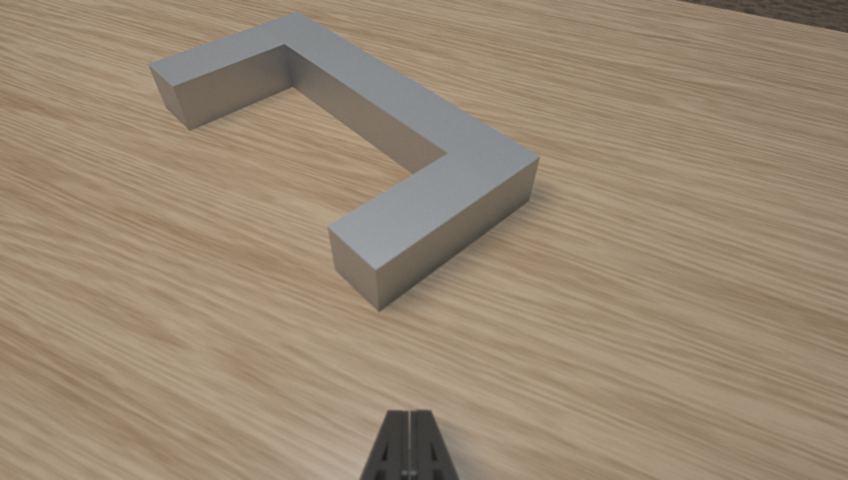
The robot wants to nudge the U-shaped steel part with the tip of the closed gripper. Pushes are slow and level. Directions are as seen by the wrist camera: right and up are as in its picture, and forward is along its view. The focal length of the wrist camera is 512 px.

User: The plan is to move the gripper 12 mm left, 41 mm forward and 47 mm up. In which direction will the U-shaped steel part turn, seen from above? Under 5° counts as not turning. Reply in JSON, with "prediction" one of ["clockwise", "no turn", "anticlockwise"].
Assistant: {"prediction": "no turn"}

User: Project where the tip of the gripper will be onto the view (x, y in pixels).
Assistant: (377, 254)

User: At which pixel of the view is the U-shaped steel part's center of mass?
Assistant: (350, 118)

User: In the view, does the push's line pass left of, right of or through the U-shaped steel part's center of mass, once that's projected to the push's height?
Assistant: Through it

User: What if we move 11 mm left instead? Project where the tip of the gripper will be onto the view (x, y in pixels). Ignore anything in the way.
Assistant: (371, 429)
